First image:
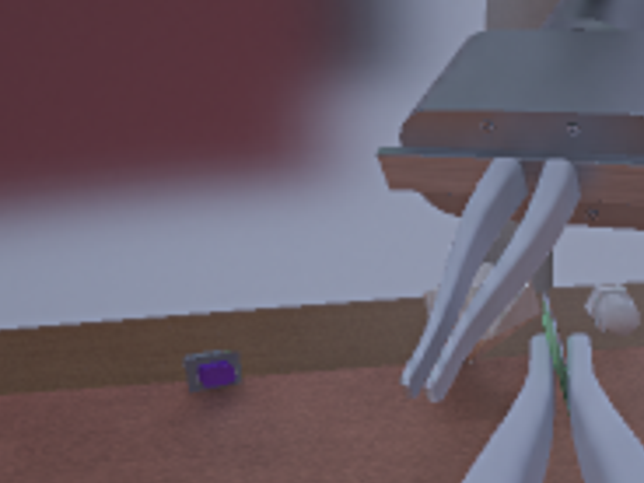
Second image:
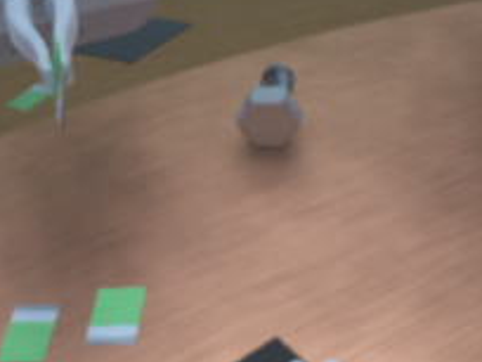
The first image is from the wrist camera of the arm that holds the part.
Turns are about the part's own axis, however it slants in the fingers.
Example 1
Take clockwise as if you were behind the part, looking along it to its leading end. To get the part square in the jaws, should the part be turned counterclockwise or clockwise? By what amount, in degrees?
clockwise, 15 deg
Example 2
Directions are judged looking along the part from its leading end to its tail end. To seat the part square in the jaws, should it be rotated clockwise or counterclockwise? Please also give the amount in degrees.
counterclockwise, 15 deg
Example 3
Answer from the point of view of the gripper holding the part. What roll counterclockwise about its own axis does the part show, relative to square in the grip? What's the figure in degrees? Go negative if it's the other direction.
15
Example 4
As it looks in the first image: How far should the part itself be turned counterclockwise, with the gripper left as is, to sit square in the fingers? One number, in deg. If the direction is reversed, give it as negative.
-15
